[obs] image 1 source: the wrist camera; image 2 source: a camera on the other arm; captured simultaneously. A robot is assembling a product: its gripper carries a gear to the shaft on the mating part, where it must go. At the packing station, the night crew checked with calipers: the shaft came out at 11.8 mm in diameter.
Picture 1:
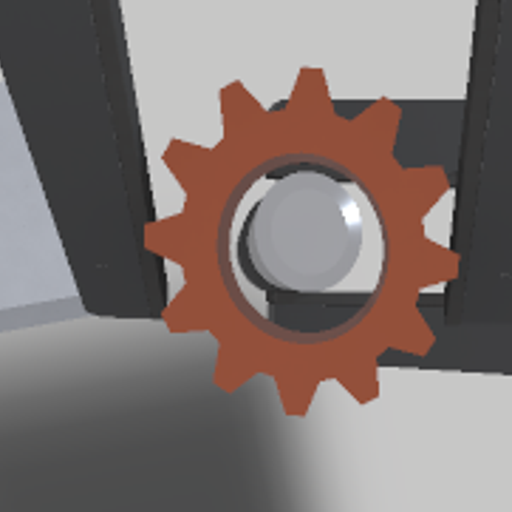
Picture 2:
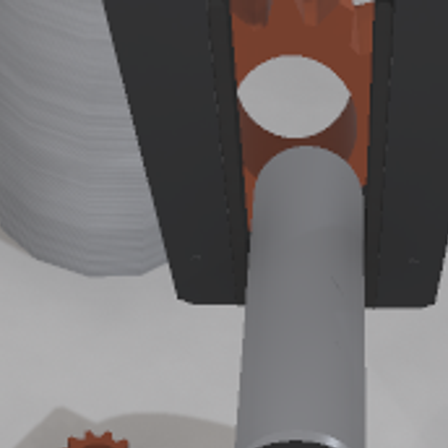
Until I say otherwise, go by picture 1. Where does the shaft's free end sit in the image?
(309, 232)
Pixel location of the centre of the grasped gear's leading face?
(306, 250)
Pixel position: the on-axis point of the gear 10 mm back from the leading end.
(304, 251)
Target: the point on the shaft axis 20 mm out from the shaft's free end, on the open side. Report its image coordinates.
(323, 224)
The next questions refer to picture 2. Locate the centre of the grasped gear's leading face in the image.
(293, 126)
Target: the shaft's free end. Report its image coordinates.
(308, 191)
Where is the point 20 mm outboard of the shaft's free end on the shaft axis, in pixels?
(311, 94)
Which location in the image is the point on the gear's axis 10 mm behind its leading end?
(293, 89)
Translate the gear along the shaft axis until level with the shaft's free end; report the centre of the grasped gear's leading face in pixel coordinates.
(290, 202)
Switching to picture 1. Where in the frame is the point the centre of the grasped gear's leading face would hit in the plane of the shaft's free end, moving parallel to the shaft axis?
(298, 253)
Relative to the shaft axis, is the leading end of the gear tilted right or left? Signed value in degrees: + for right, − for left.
5
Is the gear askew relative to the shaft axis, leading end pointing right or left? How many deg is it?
5° right
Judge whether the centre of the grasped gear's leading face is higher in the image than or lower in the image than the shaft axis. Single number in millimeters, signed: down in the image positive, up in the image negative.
2
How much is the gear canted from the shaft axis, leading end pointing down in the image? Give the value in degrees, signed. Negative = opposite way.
-2
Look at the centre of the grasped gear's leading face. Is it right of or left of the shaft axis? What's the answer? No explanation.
left
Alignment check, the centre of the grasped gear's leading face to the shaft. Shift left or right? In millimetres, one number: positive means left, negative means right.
-1
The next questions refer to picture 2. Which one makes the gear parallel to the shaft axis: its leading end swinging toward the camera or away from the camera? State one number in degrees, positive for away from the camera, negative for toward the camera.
5
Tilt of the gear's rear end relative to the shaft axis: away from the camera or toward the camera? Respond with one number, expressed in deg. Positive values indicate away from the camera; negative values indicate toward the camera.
5
